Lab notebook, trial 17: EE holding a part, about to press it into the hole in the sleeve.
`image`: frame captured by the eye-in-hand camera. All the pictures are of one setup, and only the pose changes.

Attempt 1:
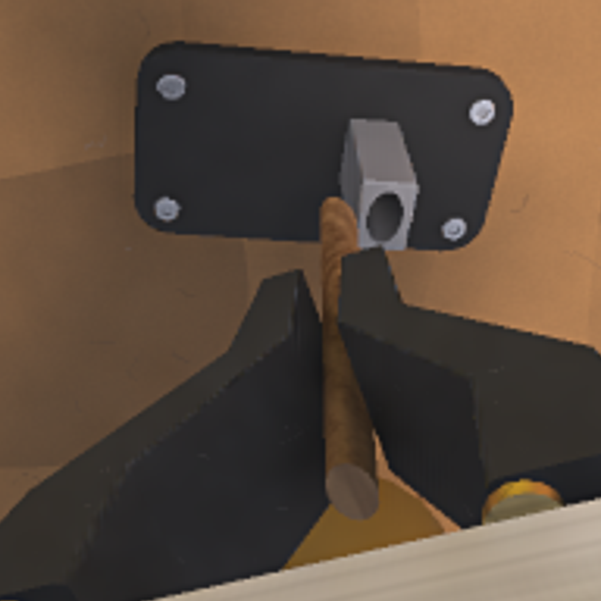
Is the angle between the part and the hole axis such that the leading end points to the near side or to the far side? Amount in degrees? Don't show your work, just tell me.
Far side, 1.8°
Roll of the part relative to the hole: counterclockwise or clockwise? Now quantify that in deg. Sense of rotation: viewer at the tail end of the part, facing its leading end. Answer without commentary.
Counterclockwise, 25.9°
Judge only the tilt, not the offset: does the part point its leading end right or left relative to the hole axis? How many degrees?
Right, 3.5°
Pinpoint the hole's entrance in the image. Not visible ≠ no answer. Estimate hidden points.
[384, 217]
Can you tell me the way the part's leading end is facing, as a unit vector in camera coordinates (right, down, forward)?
[0.01, -0.58, 0.81]

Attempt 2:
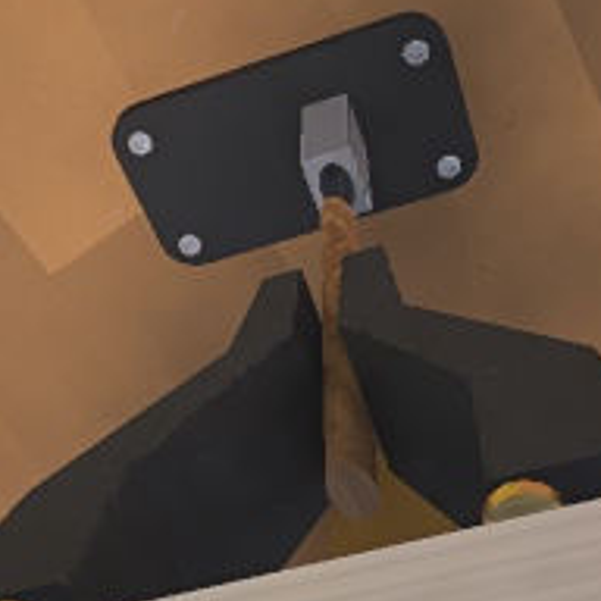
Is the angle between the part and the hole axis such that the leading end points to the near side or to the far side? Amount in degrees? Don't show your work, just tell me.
0.0°
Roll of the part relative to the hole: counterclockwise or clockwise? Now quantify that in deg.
0.0°
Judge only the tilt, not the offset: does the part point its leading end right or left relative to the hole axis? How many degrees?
0.0°
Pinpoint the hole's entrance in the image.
[337, 187]
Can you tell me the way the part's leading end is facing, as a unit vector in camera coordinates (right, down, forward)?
[0.01, -0.58, 0.81]

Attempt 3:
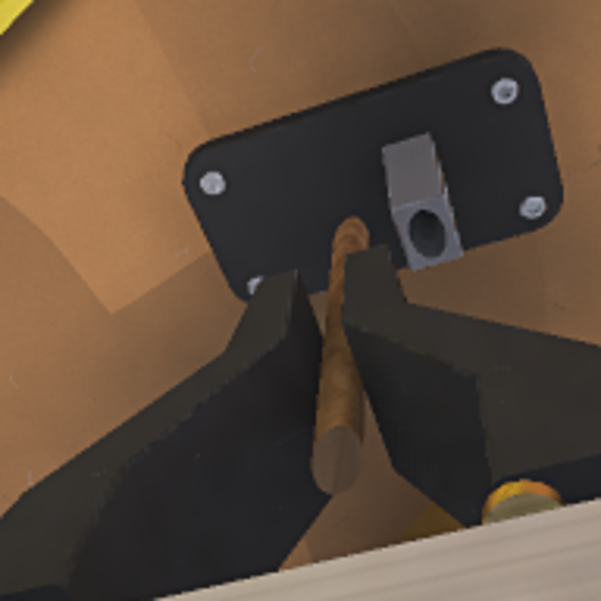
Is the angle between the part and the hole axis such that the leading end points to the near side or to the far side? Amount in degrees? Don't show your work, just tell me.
Far side, 8.6°
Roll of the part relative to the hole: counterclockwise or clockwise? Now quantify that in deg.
Clockwise, 26.0°
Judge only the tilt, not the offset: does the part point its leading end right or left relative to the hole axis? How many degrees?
Right, 2.3°
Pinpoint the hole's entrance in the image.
[427, 234]
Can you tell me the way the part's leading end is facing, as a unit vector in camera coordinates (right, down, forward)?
[0.07, -0.46, 0.89]
